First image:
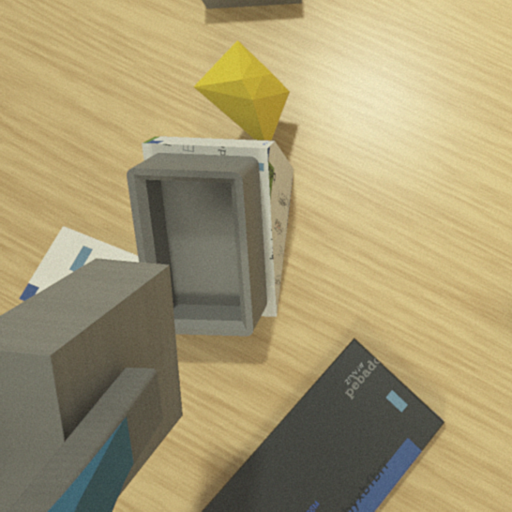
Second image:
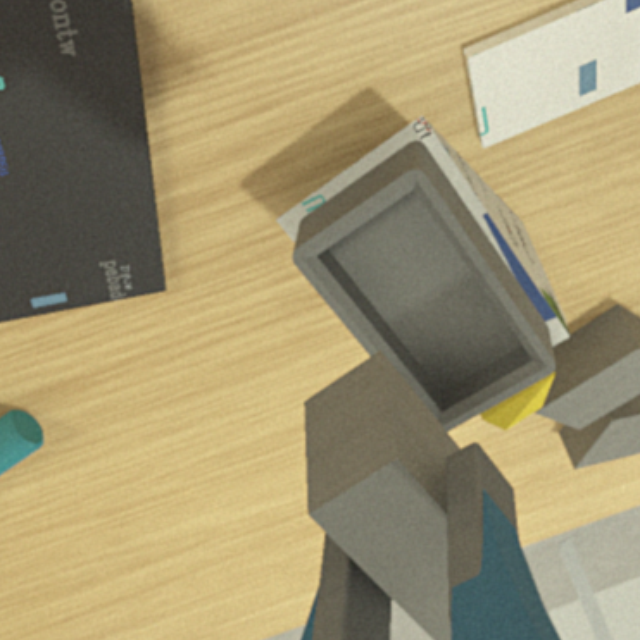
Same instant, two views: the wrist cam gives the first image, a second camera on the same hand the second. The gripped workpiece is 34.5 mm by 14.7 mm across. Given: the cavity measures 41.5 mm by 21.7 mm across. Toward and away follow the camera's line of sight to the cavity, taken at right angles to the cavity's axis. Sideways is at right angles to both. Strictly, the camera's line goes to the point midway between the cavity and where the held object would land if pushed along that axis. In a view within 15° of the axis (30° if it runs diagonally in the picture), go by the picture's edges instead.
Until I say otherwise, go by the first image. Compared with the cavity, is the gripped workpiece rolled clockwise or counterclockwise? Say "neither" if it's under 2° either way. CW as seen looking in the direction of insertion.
neither

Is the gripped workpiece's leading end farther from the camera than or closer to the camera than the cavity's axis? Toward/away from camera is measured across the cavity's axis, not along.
Closer

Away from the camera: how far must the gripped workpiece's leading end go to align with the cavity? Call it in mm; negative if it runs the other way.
4.3

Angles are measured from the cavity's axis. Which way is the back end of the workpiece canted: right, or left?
It's canted left.

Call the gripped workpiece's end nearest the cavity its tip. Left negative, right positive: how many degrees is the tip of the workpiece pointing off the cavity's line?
6°

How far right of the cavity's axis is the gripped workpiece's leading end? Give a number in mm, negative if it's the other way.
3.5

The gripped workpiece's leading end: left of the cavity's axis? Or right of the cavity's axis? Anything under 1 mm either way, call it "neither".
Right
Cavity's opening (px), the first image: (193, 256)
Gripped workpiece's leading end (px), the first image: (141, 339)
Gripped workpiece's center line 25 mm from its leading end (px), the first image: (44, 428)
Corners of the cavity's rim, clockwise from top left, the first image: (141, 181), (228, 185), (239, 324), (160, 322)
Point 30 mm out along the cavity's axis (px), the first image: (135, 319)
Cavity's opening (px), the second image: (428, 314)
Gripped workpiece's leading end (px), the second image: (405, 449)
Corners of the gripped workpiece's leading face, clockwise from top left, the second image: (303, 401), (380, 349), (497, 493), (426, 535)
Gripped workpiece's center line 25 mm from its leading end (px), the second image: (421, 544)
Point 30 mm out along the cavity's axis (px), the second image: (428, 400)
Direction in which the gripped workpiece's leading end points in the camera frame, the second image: [-0.10, -0.63, 0.77]
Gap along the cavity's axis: 38.4 mm
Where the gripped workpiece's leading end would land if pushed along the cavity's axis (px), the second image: (408, 333)
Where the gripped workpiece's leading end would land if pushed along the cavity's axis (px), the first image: (213, 253)

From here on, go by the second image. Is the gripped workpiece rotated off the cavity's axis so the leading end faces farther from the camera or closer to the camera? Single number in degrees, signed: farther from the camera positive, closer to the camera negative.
2
